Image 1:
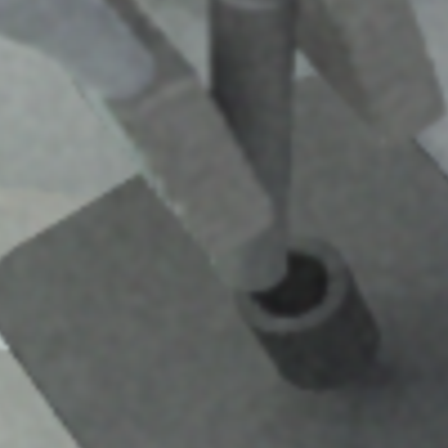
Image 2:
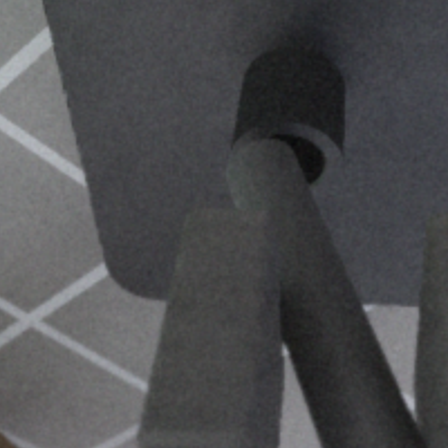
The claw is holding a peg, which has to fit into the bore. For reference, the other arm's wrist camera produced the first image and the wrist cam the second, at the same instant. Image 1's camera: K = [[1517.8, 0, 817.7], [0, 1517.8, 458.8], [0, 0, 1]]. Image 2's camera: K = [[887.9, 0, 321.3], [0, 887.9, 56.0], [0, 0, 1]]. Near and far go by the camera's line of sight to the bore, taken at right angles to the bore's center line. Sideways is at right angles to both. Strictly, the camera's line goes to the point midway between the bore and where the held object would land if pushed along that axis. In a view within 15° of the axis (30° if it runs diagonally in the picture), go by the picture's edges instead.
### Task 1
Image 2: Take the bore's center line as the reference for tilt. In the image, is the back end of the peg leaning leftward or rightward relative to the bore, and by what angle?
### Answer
Rightward, 20.9°
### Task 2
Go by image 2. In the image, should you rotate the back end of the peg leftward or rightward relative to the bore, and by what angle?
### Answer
Leftward, 20.9°
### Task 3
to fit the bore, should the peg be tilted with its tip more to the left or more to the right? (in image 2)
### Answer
right
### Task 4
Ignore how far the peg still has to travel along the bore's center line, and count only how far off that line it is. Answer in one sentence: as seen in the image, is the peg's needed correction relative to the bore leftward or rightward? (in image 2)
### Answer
Its needed correction is rightward.
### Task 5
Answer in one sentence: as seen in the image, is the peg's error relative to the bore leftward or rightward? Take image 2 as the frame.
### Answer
Its error is leftward.
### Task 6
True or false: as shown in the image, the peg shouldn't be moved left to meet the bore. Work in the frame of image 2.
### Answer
True
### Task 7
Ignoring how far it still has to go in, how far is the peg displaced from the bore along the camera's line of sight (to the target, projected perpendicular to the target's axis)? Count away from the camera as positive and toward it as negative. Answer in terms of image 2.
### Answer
-2.0 mm
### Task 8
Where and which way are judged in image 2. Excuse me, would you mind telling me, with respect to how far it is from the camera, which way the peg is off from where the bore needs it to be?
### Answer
Too near the camera
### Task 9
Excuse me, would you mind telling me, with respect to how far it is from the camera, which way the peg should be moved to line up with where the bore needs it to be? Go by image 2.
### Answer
Farther from the camera
